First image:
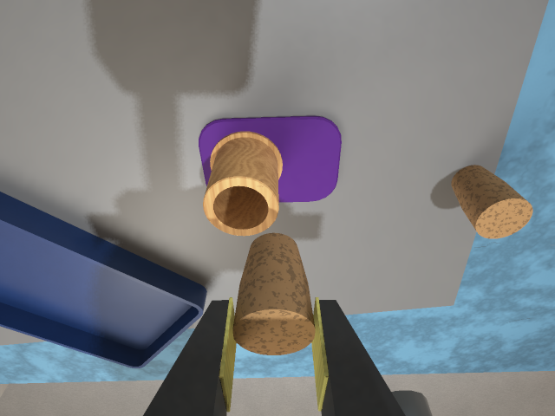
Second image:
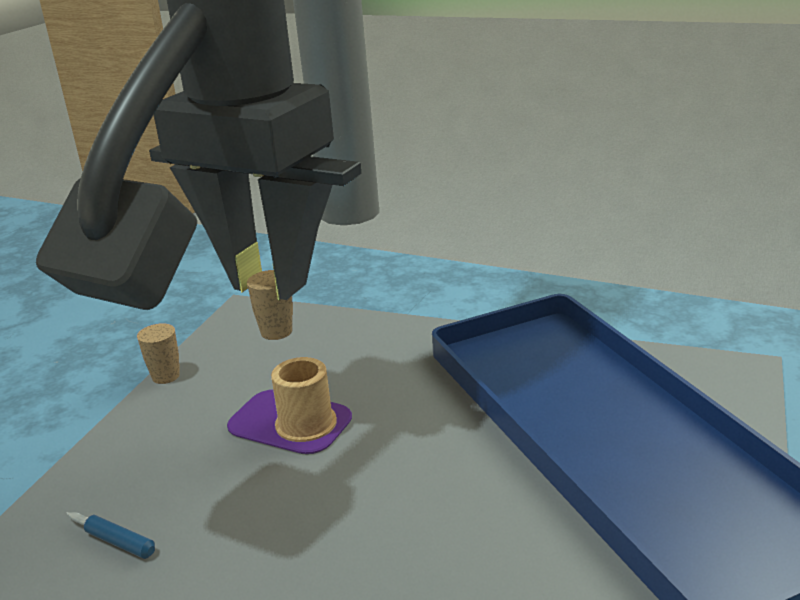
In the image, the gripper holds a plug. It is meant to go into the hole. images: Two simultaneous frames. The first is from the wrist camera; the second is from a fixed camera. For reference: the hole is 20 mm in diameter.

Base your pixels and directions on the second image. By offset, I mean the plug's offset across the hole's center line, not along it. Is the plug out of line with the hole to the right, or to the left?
left
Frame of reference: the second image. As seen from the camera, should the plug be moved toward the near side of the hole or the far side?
near
